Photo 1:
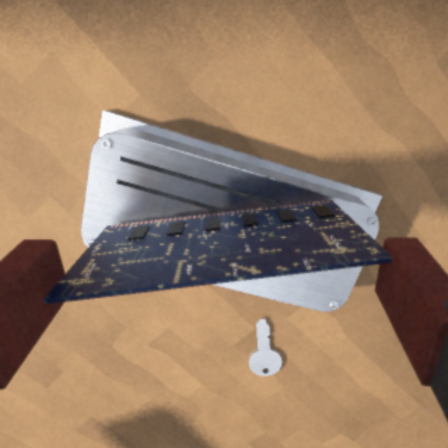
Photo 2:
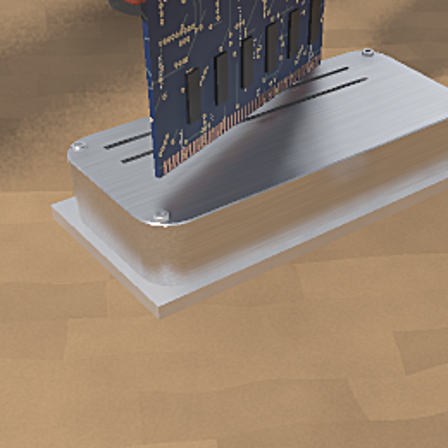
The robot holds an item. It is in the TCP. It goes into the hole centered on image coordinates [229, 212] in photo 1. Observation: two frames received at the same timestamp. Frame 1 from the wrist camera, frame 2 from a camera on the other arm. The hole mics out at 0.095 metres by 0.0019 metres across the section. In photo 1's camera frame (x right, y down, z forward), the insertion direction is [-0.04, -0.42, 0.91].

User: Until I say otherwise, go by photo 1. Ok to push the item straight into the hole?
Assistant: No. Swing the item's rear end 2 degrees to the left, pivoting on its leading end. Roll it 22 degrees clockwise, as seen from its rear end. Shift the item 4 mm to the right. Then guide it straight in.
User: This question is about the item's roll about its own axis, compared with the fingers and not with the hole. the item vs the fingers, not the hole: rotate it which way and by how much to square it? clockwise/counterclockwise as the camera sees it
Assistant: clockwise, 5°
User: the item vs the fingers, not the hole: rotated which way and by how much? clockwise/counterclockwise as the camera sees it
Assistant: counterclockwise, 5°
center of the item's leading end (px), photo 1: (220, 214)
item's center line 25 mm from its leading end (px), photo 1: (220, 233)
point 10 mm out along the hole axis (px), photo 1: (228, 220)
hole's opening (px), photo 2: (254, 116)
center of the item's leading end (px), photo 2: (247, 114)
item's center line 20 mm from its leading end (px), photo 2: (248, 46)
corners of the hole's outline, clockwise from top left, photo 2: (126, 158), (360, 78), (364, 80), (130, 161)
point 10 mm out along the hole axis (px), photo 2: (254, 84)
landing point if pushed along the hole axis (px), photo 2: (247, 120)
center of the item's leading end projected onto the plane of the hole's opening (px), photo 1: (220, 212)
